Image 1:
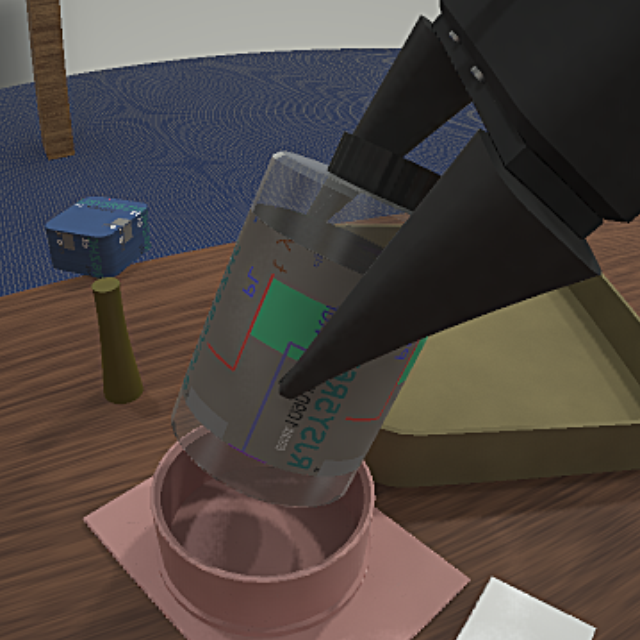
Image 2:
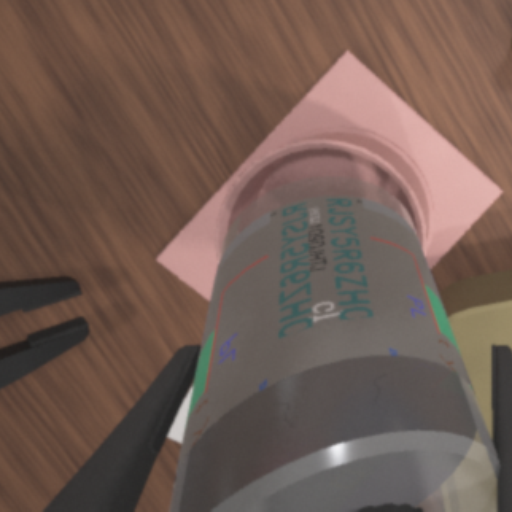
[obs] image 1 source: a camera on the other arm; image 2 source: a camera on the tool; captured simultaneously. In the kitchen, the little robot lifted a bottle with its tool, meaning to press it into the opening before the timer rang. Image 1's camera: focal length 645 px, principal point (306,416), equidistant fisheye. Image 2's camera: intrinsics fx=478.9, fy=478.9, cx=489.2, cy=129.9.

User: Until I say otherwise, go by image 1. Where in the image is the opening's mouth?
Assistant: (262,486)
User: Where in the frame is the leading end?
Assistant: (260,449)
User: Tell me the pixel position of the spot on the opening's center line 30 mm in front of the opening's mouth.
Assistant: (261,420)
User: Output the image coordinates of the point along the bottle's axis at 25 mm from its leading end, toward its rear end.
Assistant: (289,383)
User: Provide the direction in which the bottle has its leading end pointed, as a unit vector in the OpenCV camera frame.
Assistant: [-0.39, 0.82, 0.41]
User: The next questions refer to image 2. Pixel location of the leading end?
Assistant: (324,252)
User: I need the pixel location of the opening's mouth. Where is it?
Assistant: (322,242)
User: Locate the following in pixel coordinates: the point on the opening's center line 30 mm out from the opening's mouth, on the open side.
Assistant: (297,274)
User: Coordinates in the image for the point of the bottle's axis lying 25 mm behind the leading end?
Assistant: (328,306)
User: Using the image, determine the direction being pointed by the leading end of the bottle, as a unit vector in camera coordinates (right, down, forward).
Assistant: [-0.35, -0.42, 0.84]
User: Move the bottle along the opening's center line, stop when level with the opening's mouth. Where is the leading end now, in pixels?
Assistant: (333,239)
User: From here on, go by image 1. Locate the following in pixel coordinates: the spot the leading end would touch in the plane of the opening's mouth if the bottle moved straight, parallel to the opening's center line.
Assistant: (260,477)
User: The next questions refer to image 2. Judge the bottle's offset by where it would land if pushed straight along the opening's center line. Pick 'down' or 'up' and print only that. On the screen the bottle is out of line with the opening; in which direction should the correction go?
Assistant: down
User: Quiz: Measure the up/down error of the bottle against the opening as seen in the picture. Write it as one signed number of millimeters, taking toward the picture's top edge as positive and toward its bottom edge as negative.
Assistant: +0.9 mm
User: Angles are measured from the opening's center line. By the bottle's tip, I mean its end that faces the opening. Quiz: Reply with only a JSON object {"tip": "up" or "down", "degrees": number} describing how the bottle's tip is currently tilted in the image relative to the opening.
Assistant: {"tip": "up", "degrees": 20}
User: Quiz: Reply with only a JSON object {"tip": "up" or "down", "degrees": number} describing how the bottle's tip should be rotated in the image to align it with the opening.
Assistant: {"tip": "down", "degrees": 20}
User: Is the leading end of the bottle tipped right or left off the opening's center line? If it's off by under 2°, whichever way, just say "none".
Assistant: Left
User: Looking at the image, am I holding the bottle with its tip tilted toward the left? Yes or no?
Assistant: Yes
